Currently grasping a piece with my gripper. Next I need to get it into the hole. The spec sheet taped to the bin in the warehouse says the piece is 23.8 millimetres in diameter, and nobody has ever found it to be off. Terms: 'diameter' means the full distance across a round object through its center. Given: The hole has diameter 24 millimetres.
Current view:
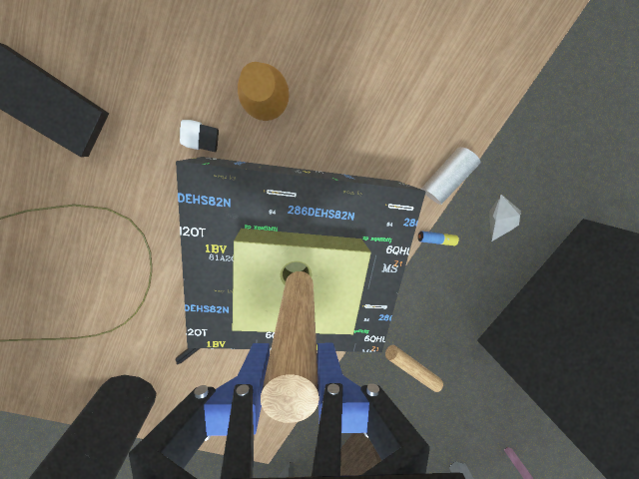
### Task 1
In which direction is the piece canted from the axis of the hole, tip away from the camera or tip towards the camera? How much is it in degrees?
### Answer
8° away
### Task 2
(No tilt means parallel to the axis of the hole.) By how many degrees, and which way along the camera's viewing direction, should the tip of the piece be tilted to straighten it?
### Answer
8° toward the camera
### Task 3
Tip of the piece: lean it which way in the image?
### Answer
Left
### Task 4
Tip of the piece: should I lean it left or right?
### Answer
Left.
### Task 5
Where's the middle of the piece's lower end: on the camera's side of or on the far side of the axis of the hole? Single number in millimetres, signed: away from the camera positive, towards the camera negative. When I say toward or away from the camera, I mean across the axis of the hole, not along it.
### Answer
+3.1
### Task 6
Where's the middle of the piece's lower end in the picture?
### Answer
[299, 284]
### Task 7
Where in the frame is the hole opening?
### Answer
[296, 275]
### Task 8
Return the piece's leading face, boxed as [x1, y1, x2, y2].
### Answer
[285, 271, 313, 297]
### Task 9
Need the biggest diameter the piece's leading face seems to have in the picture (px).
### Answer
28
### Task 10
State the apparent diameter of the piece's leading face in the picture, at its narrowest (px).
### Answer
26
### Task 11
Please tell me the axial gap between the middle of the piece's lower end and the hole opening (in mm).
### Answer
10.8
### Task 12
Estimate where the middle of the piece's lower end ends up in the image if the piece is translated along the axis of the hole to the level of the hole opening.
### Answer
[299, 278]
